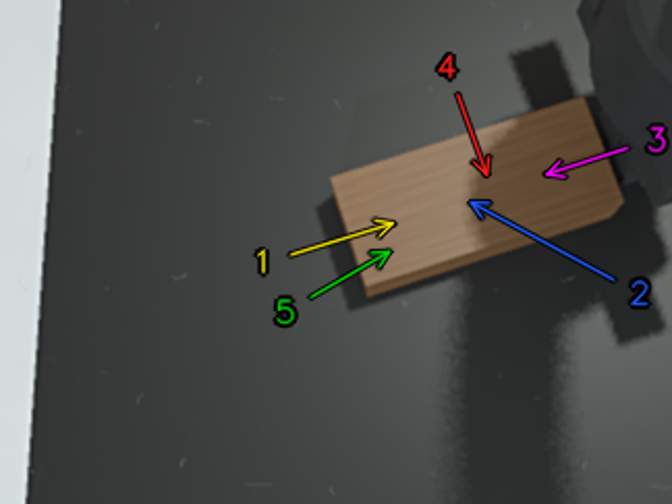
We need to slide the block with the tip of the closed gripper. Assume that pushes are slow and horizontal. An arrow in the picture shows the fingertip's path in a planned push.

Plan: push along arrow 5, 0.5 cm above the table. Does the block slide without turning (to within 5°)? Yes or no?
Yes
